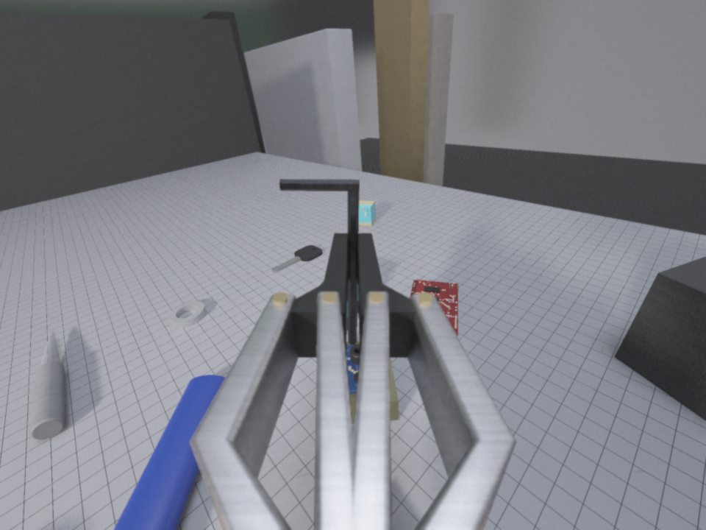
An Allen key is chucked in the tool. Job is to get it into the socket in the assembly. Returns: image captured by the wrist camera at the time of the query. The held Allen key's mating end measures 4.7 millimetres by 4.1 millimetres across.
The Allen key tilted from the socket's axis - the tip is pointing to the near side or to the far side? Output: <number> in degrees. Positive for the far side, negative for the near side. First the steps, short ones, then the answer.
Tip at (352, 342)
50 mm back along its center line: (352, 257)
If it were straight, that would be at (342, 260)
The difference has a component of 2.4 px to the far side
At about 1.14 px/mm, that's 2.4 / 1.14 = 2.1 mm
Its top leans asin(2.1 / 50) = 2° that way, so its tip points to the near side
Answer: -2
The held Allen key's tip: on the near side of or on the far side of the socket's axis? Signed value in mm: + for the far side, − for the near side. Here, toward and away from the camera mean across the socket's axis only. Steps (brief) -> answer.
Tip at (352, 342), socket at (358, 350)
Gap along the axis ≈ 11.6 mm
Pushed straight in, it lands at (354, 357)
Its miss has a component of 7.2 px to the near side
Scale that way ≈ 1.4 px/mm
Offset = 7.2 / 1.4 = 5.1 mm
Answer: -5.1
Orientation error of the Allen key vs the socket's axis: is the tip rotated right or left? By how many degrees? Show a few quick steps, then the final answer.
Tip at (352, 342)
50 mm back along its center line: (352, 257)
If it were straight, that would be at (342, 260)
The difference has a component of 11.1 px right
At about 2.27 px/mm, that's 11.1 / 2.27 = 4.9 mm
Its top leans asin(4.9 / 50) = 6° that way, so its tip points left
Answer: left, 6°
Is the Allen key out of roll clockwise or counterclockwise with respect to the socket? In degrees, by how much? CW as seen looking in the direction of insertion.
Can't tell exactly from this view: somewhere between 12° clockwise and 25° counterclockwise. A closer look or another angle would help.
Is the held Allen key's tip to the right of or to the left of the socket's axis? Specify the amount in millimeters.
left, 2.6 mm
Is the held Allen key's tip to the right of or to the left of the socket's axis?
left
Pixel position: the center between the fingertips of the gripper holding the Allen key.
(353, 253)
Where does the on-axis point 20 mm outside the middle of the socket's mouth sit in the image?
(355, 323)
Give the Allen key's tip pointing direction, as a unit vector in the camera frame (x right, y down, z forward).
[-0.01, 0.88, 0.48]
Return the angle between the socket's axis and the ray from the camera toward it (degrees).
43°
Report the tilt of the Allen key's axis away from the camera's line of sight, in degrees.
47°
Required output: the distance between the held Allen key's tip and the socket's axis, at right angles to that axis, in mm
5.8 mm
